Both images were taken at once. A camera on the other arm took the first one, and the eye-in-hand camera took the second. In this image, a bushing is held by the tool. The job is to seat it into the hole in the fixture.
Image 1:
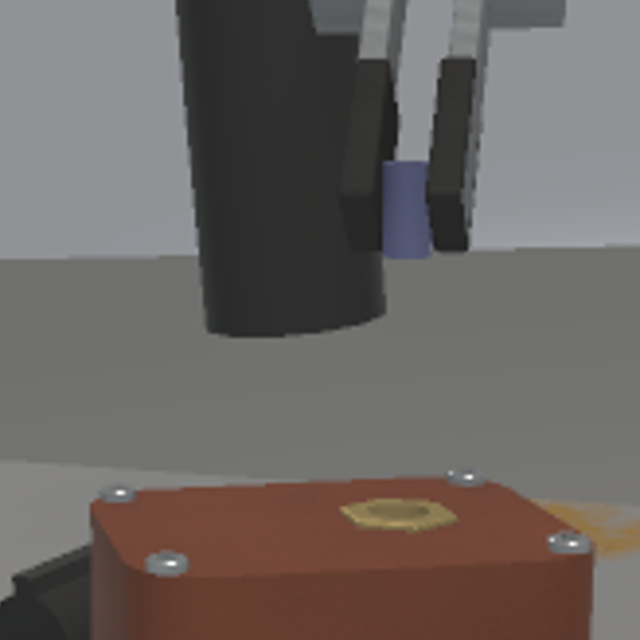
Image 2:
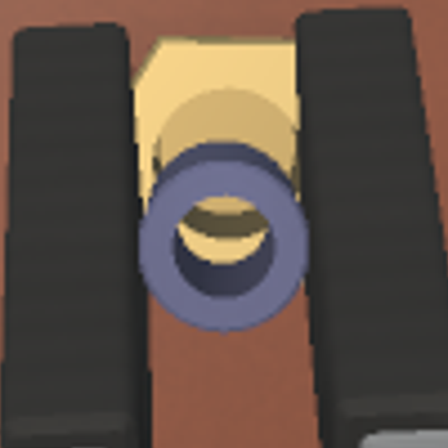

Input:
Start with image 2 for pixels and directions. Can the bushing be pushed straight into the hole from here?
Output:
Yes. It's lined up and straight, so push it straight in.
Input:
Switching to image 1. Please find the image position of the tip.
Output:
[406, 256]
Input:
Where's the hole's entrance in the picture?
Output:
[398, 510]
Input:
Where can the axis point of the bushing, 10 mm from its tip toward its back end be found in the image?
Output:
[408, 190]
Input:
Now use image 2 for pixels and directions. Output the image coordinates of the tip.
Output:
[222, 217]
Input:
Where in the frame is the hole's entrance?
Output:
[228, 163]
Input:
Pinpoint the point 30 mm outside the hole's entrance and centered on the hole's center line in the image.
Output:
[232, 206]
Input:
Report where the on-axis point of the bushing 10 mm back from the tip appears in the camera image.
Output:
[223, 237]
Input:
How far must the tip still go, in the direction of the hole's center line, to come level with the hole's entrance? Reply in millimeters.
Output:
40 mm
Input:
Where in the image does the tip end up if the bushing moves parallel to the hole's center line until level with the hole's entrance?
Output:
[219, 158]
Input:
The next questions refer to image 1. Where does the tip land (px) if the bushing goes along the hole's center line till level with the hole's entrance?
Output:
[401, 511]
